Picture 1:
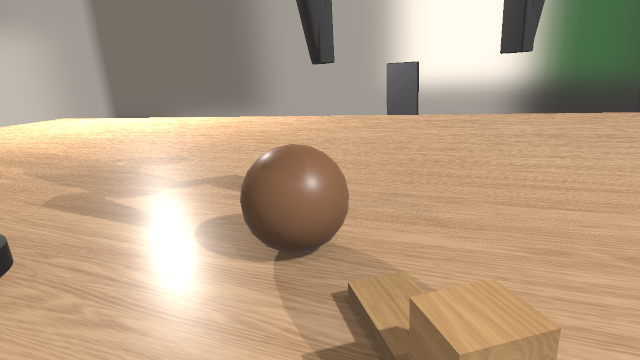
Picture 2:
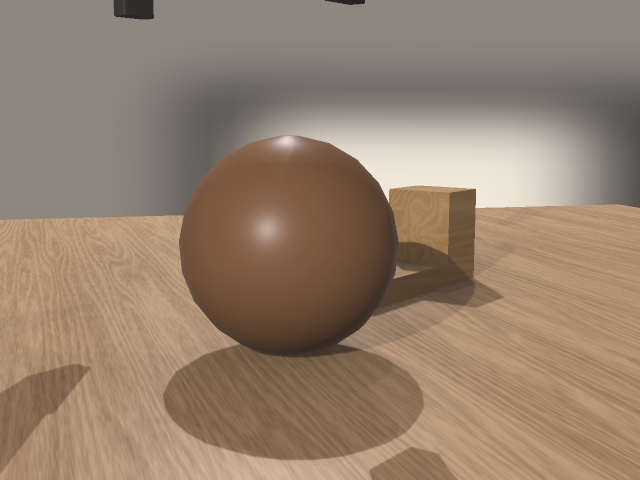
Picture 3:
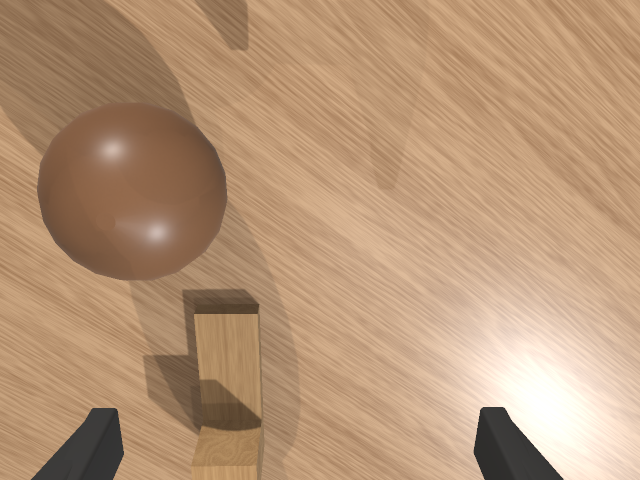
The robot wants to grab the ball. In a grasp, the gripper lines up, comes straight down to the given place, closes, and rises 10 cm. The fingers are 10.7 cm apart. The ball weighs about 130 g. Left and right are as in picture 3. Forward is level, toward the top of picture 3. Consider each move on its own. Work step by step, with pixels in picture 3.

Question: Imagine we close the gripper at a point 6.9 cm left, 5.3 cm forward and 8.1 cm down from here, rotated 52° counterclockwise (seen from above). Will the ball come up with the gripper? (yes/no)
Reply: Open fingertips: (66, 284) and (205, 84)
Their height above the table: 4.2 cm
Way in: clear.
The fingers overlap it by 3.2 cm from their tips.
Width at the pads: 7.1 cm
Once gripped, the pads press on it about 10° from head-on.
Weight: about 130 g
Center of mass: (137, 192), 0.2 cm horizontally from the middle of where it's gripped
The pads can hold that.
Answer: yes

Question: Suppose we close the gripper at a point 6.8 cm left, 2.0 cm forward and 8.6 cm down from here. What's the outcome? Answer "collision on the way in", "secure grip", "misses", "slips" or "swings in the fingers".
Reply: Open fingertips: (23, 258) and (268, 260)
Their height above the table: 3.7 cm
Way in: clear.
The fingers overlap it by 2.9 cm from their tips.
They meet a corner or a slope.
That's too steep for friction to hold.
Answer: slips

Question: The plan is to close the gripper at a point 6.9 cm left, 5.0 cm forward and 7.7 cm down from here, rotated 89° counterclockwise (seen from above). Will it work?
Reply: Open fingertips: (142, 316) and (115, 59)
Their height above the table: 4.6 cm
Way in: clear.
The fingers overlap it by 2.8 cm from their tips.
Width at the pads: 7.0 cm
Once gripped, the pads press on it about 10° from head-on.
Weight: about 130 g
Center of mass: (137, 192), 0.1 cm horizontally from the middle of where it's gripped
The pads can hold that.
Answer: Yes
